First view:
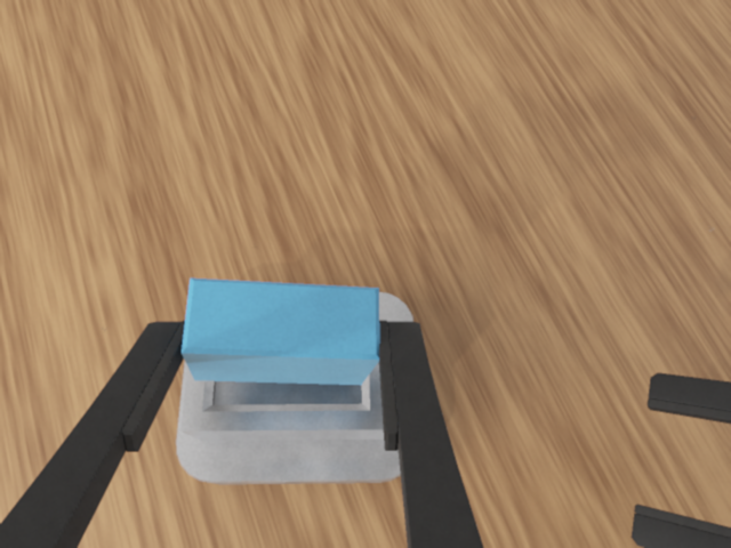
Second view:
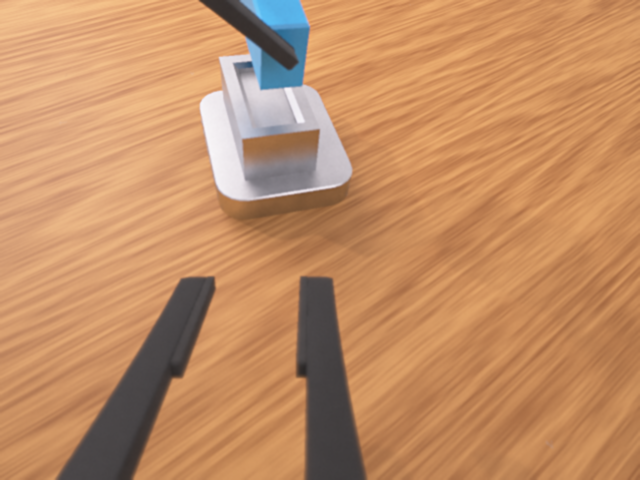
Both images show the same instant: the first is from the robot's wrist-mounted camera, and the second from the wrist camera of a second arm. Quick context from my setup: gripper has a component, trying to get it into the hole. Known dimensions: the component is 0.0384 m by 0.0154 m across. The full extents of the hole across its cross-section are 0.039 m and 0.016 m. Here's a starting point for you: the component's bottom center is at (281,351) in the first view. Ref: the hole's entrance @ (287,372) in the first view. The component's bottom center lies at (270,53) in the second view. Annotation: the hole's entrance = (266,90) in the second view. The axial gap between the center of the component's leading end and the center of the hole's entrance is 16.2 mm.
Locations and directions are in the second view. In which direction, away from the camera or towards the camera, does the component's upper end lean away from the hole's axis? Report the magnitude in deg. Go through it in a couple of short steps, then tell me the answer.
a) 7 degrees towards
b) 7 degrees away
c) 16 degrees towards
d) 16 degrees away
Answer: If it were straight, the component would be seen about 58° from end-on
It's seen about 51° from end-on
Its upper end leans 58 - 51 = 7° towards the camera, so its bottom points away from the camera
=> a
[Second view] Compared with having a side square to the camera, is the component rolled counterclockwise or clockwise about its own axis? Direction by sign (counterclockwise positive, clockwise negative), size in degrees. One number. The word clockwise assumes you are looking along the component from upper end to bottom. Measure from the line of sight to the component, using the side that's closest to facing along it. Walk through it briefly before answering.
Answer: Across its bottom, its midline runs from (252,54) to (287,52)
Square to the camera, that would run from (251,51) to (288,55)
So it's rolled about 14° counterclockwise
=> 14
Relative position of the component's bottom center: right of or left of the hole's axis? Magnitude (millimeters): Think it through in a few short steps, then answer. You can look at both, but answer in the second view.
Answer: Bottom at (270,53), hole at (266,90)
Gap along the axis ≈ 16.2 mm
Pushed straight in, it lands at (270,90)
Its miss has a component of 3.6 px right
Scale that way ≈ 2.5 px/mm
Offset = 3.6 / 2.5 = 1.4 mm
=> 1.4 mm right
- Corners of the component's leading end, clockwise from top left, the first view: (205,320), (356,327), (356,381), (199,377)
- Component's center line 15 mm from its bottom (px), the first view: (283,333)
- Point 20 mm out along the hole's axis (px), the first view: (278,353)
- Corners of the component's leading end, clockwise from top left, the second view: (242,22), (277,20), (299,86), (262,90)
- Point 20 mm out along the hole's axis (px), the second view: (266,44)
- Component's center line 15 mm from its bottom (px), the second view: (271,17)
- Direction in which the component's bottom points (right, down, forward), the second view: [-0.13, 0.48, 0.87]
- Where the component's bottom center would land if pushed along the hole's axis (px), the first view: (288,366)
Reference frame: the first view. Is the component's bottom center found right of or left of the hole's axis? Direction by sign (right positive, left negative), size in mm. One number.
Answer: 0.1
